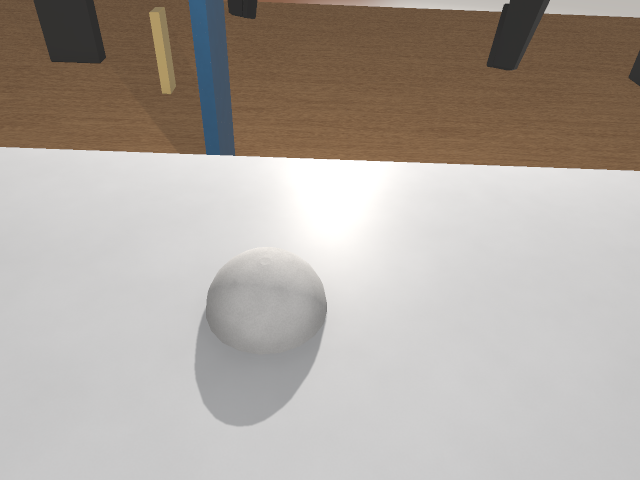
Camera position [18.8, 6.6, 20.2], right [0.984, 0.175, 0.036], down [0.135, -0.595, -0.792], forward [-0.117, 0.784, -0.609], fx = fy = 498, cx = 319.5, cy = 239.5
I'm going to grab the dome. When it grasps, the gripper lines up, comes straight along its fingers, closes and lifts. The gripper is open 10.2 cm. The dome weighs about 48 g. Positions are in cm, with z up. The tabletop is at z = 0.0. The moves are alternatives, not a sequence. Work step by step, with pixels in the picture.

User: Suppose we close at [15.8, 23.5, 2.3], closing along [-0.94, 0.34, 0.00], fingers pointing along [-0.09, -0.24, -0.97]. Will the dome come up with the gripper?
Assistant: Open fingertips: [224, 278] and [402, 359]
Their height above the table: 2.3 cm
Way in: a finger hits the dome at [228, 268].
Answer: No

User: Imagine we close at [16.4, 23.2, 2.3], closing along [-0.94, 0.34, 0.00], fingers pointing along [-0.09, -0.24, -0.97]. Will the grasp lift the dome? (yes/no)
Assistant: Open fingertips: [235, 283] and [417, 367]
Their height above the table: 2.3 cm
Way in: a finger hits the dome at [239, 266].
Answer: no
